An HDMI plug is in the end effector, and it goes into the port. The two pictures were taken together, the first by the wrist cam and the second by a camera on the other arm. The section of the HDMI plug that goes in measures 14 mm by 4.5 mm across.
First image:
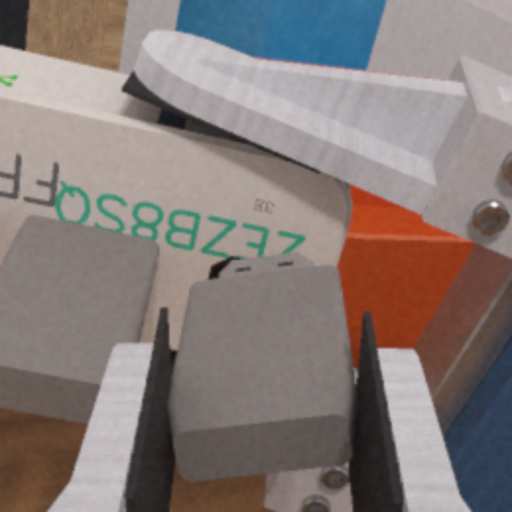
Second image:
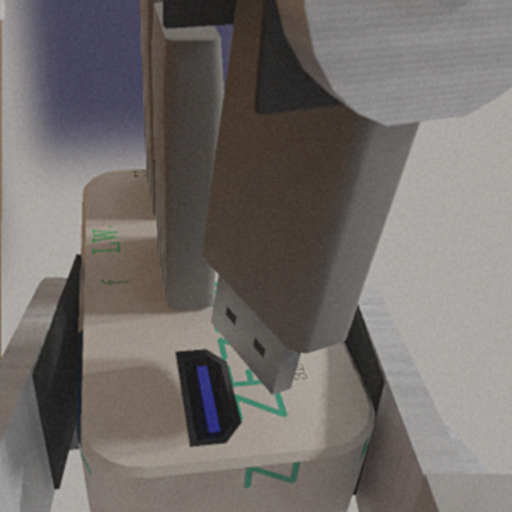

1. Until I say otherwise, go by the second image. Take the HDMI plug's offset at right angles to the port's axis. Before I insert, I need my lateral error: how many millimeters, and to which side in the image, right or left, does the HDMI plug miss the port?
5 mm, right
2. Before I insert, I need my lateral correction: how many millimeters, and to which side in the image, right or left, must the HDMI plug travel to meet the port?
5 mm, left
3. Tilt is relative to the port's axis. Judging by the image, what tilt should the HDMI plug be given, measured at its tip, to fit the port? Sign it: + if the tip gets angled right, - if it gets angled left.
5°
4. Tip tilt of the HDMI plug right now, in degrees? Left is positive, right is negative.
+5°
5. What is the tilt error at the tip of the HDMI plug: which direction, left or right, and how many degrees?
Left, 5°
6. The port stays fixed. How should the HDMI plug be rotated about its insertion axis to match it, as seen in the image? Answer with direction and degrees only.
clockwise 21 degrees
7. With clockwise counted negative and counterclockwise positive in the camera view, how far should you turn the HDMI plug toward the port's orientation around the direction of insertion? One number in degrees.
-21°
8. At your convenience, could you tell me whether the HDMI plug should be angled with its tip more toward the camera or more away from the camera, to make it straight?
Away
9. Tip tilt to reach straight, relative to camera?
2° away from the camera.
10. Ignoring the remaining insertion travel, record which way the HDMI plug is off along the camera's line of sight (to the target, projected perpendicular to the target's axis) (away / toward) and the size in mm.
Away, 1 mm
